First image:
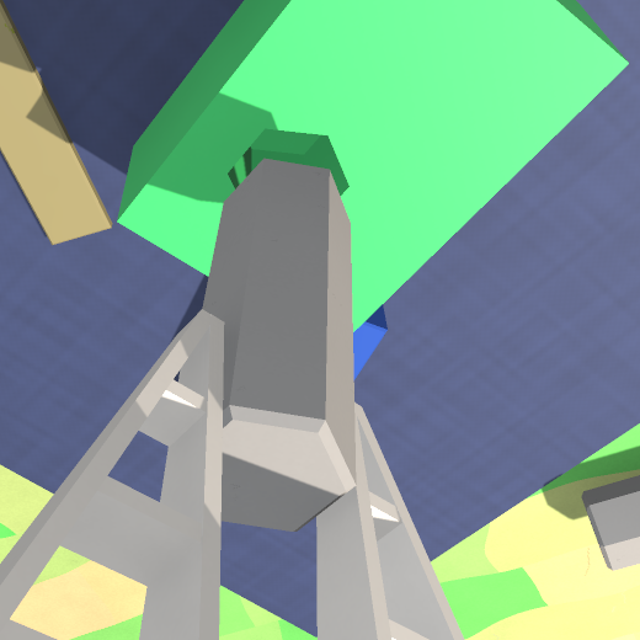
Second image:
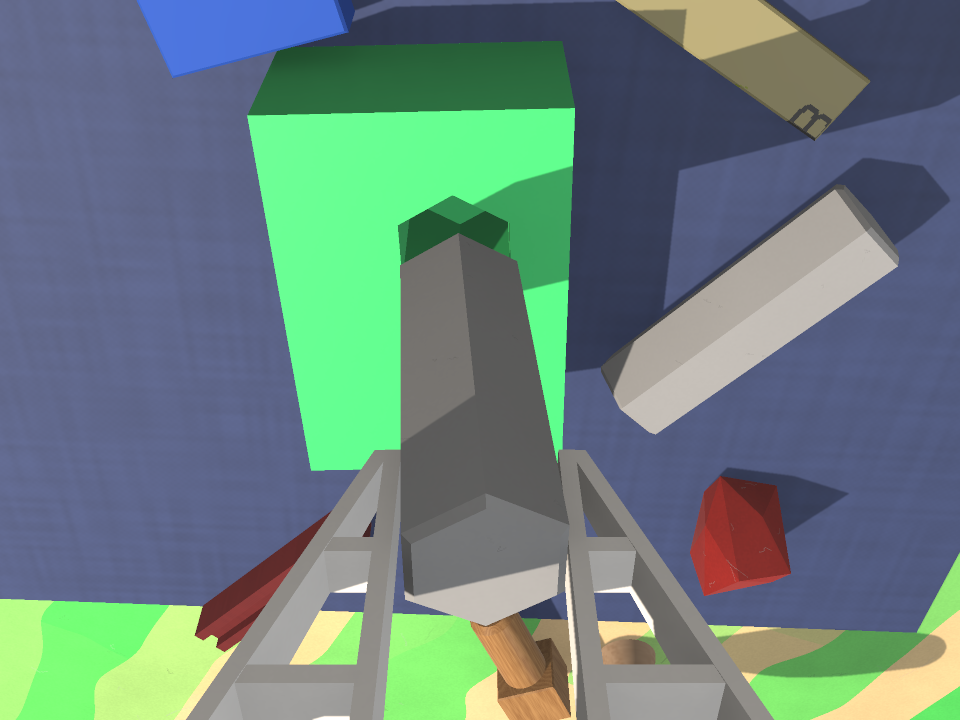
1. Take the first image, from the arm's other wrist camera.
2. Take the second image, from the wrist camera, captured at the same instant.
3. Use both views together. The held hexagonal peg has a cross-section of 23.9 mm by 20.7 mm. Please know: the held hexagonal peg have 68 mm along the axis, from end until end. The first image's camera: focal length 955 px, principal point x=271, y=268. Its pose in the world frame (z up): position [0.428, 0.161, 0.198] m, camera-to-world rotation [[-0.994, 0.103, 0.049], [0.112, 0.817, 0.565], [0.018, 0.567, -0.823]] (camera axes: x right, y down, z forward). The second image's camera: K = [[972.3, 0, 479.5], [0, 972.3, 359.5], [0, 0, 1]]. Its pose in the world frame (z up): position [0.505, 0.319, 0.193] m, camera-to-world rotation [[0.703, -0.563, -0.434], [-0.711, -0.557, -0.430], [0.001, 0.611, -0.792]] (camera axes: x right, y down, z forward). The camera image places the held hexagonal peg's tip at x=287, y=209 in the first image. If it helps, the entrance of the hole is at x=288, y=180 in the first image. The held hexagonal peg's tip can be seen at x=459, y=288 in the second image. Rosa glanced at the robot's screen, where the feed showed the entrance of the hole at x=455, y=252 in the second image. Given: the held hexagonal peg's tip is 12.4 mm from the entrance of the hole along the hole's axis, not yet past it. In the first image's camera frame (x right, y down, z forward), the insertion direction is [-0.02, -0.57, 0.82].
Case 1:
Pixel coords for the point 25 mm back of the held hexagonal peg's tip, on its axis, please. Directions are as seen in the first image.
x=280, y=286
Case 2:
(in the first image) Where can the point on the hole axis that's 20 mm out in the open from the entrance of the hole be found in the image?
x=292, y=234
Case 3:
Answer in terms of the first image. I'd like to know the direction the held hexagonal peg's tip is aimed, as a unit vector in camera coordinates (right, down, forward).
[0.06, -0.56, 0.83]
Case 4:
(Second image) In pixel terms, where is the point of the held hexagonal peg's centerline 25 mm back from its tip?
x=466, y=369
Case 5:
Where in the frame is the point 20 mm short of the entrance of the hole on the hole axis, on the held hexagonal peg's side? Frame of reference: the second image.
x=452, y=311
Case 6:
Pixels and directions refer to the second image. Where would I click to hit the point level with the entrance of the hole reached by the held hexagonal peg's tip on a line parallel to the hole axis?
x=460, y=252
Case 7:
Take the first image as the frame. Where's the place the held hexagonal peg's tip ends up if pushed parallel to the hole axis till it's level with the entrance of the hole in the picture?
x=285, y=176
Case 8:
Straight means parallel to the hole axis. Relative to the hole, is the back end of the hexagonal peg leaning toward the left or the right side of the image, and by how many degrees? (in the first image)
Toward the left side, 4 degrees
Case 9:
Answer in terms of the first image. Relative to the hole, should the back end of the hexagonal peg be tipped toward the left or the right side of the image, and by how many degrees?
Toward the right side, 4 degrees
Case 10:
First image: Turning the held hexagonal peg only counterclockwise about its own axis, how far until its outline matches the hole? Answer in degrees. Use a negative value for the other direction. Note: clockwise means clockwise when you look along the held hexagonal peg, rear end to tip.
1
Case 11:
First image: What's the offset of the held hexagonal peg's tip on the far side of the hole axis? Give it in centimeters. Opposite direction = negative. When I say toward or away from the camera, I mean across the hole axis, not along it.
-0.08
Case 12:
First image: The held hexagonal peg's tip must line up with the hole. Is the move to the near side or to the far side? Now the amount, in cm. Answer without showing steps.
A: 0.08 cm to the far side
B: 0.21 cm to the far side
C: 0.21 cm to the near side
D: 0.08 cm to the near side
A
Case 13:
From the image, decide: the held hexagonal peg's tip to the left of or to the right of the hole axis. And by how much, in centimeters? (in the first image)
0.06 cm left
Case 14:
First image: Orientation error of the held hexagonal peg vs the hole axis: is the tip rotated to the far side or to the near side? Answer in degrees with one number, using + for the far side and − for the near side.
1
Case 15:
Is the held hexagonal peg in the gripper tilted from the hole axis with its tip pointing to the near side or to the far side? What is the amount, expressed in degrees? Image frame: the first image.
1° to the far side
